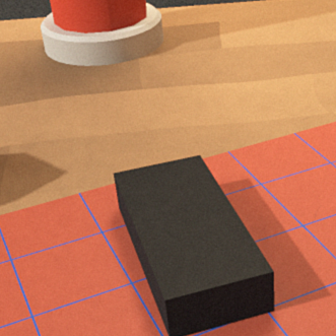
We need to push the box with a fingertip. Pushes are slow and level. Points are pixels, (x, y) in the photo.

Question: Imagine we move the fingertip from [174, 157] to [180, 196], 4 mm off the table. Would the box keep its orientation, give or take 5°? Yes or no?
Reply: Yes
